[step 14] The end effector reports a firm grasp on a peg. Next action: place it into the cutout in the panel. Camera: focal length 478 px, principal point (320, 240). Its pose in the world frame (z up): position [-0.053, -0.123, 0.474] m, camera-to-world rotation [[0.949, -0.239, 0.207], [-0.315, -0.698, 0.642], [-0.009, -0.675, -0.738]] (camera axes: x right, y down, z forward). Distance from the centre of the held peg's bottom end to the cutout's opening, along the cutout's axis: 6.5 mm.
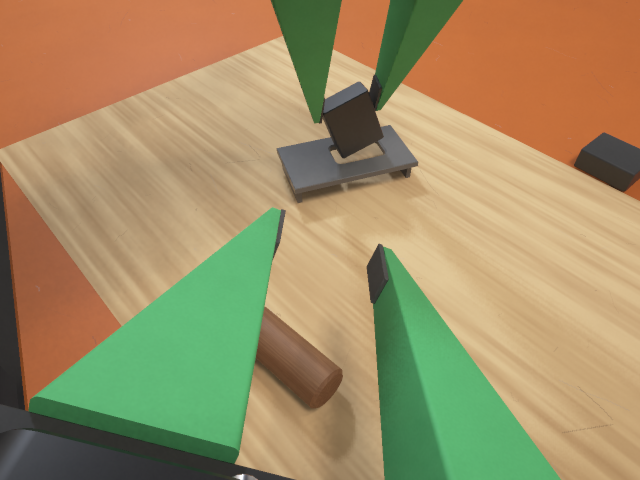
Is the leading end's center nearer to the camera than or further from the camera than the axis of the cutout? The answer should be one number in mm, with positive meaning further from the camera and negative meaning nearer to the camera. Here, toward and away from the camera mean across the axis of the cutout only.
-2
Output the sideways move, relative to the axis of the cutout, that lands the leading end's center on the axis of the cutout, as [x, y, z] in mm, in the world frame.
[-0.5, 1.9, 0.0]
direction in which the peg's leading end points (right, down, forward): [0.36, 0.63, 0.69]
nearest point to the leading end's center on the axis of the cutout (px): (357, 141)
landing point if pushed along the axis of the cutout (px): (359, 151)
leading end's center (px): (359, 143)
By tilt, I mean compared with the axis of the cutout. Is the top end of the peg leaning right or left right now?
Left
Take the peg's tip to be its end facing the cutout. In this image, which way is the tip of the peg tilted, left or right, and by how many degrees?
Right, 20 degrees
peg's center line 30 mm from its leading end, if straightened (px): (362, 100)
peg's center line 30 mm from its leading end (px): (344, 103)
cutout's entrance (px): (357, 149)
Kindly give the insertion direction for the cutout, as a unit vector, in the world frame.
[0.00, 0.00, -1.00]
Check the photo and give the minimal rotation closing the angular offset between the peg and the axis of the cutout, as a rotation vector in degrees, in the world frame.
[6, 19, 0]
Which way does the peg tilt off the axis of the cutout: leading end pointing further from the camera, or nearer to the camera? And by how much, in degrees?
further, 2°
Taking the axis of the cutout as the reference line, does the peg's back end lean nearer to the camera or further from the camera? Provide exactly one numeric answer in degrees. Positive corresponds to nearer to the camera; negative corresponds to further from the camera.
2
